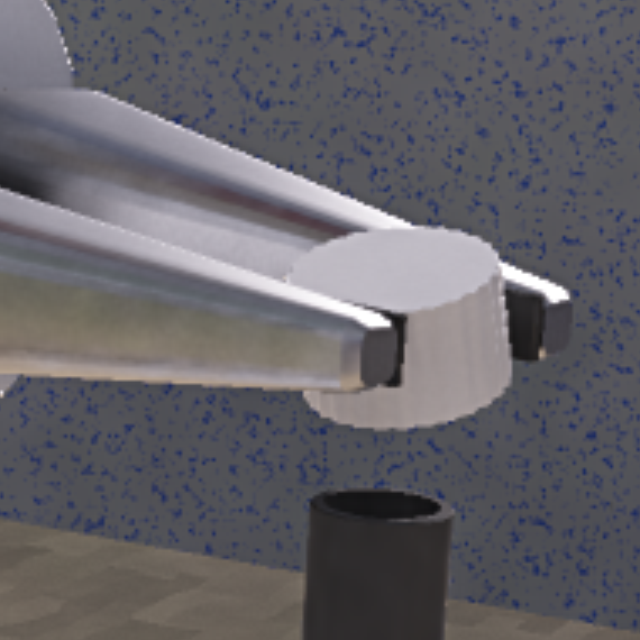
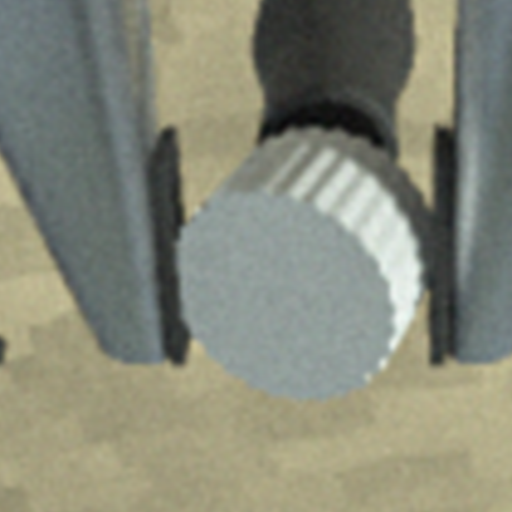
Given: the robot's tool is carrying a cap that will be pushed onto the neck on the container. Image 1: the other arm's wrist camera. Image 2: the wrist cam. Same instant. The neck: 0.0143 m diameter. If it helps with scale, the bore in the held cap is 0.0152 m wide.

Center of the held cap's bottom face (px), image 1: (408, 380)
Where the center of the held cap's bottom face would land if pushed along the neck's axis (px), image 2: (334, 168)

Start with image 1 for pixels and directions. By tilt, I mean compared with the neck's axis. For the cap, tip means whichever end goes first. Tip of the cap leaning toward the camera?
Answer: No

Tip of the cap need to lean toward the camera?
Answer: Yes
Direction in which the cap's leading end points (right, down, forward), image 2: [0.33, -0.61, 0.73]

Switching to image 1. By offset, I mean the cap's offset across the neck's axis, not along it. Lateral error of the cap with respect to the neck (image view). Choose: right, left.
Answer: Right
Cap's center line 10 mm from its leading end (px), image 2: (290, 286)
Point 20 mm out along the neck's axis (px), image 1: (395, 309)
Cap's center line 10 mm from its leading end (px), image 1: (396, 290)

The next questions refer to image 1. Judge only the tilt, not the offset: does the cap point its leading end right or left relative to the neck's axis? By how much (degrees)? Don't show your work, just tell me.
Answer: 10 deg right

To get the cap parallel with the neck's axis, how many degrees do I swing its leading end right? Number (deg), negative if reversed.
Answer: -10
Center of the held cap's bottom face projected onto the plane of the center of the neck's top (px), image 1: (400, 506)
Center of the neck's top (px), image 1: (382, 504)
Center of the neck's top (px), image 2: (327, 153)
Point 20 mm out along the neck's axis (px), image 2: (321, 254)
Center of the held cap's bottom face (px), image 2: (331, 231)

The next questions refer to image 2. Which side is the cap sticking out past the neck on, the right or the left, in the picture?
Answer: right

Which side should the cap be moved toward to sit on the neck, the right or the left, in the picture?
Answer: left
